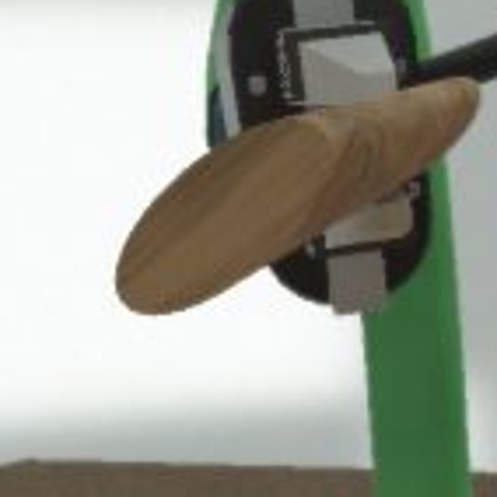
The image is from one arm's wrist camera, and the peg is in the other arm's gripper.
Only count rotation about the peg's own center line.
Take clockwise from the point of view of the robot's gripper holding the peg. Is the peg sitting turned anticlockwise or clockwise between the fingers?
Clockwise
